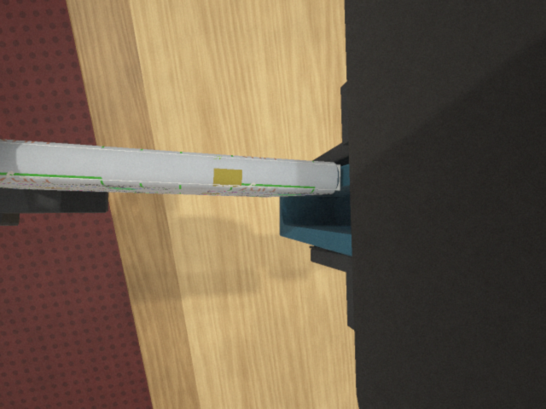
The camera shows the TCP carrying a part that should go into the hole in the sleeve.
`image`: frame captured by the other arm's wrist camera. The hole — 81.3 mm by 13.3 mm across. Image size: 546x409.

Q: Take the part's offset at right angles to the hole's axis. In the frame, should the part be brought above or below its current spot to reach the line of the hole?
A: Below

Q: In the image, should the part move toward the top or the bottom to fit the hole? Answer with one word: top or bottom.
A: bottom

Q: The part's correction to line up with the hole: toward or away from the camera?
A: Toward

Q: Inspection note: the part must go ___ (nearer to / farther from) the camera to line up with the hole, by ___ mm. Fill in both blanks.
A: Nearer to, 9.5 mm

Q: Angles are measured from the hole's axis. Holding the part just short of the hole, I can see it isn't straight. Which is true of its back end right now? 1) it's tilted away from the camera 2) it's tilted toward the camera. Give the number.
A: 2

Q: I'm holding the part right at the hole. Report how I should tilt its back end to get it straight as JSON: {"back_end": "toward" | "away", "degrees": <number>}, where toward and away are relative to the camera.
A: {"back_end": "away", "degrees": 2.9}

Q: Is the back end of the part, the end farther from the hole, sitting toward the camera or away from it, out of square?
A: Toward the camera

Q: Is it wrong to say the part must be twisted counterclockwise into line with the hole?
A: No

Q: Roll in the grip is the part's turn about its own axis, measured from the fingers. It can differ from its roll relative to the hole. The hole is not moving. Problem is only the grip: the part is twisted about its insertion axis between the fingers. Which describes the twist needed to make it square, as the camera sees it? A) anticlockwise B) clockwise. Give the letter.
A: A

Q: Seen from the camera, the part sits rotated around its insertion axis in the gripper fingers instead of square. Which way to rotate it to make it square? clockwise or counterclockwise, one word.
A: counterclockwise

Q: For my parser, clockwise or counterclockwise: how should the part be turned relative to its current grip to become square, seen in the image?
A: counterclockwise
